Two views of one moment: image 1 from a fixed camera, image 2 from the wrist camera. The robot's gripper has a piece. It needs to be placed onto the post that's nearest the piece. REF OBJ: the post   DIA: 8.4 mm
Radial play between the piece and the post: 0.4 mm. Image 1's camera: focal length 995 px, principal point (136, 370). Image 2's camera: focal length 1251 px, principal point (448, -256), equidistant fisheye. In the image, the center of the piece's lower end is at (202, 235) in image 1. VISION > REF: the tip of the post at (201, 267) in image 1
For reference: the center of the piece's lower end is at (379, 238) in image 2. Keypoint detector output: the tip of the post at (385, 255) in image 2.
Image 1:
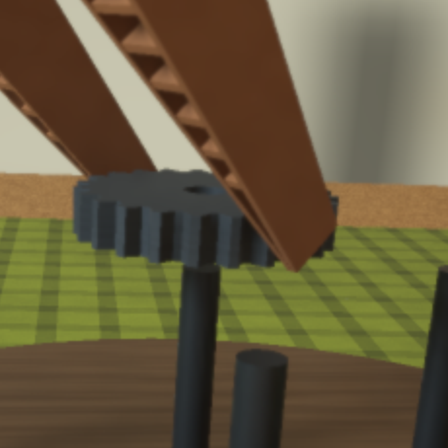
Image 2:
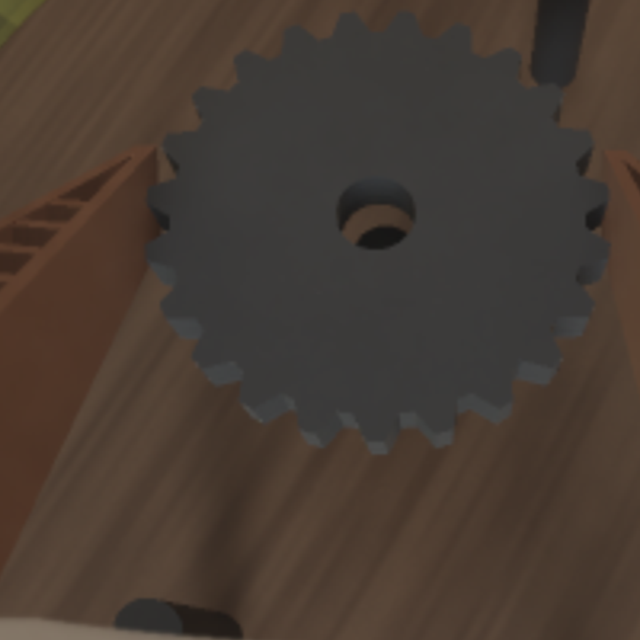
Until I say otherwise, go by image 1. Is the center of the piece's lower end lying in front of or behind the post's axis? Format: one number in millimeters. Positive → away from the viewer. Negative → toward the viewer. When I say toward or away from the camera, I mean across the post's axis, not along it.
0
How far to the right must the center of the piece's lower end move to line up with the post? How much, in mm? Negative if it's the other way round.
0
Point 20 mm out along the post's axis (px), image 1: (207, 172)
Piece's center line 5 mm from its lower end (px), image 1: (204, 212)
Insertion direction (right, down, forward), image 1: [-0.04, 0.94, 0.35]
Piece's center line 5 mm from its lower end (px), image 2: (377, 225)
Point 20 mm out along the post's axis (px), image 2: (377, 202)
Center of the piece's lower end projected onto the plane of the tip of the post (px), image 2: (382, 255)
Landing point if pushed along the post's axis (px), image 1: (200, 266)
